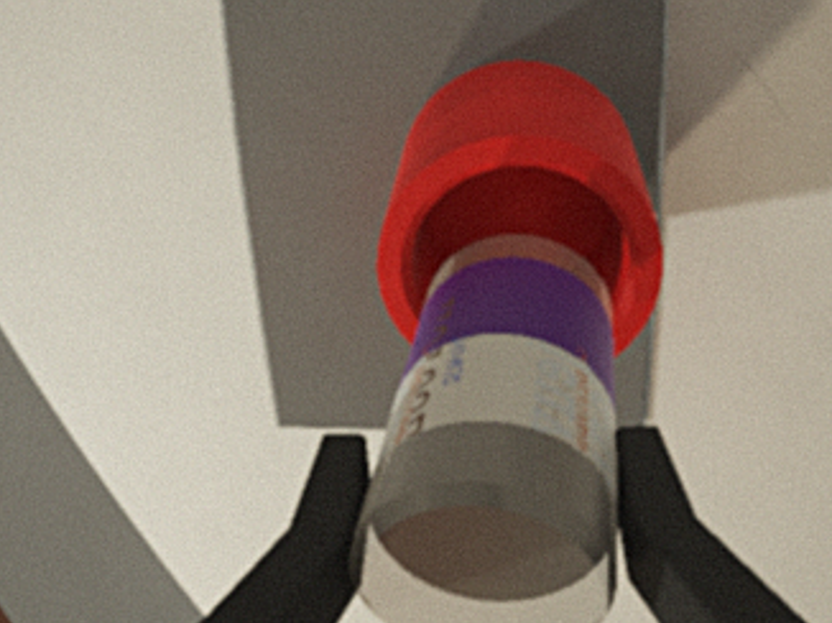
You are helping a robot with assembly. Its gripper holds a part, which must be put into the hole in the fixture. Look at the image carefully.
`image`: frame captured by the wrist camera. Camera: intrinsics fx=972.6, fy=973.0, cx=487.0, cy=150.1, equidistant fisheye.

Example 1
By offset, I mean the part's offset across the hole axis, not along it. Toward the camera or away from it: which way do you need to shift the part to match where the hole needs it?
Toward
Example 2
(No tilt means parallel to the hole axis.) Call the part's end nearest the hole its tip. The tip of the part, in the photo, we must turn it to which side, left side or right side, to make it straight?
left
